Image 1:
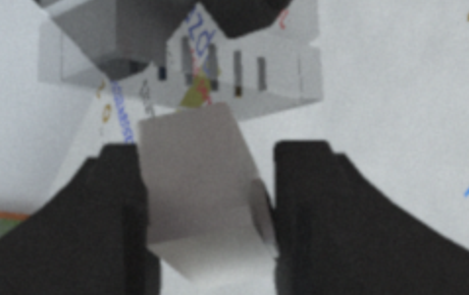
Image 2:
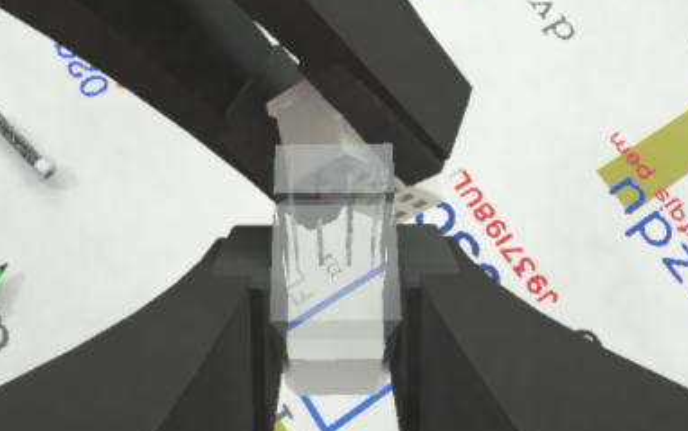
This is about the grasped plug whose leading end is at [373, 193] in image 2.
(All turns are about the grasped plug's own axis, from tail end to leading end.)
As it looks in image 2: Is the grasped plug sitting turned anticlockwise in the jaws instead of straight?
no
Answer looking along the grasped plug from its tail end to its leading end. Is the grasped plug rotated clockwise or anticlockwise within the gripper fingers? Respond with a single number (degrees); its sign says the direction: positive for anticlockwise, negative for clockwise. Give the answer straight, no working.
+10
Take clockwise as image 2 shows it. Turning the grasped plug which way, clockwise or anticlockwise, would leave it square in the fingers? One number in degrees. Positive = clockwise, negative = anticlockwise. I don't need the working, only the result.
-10
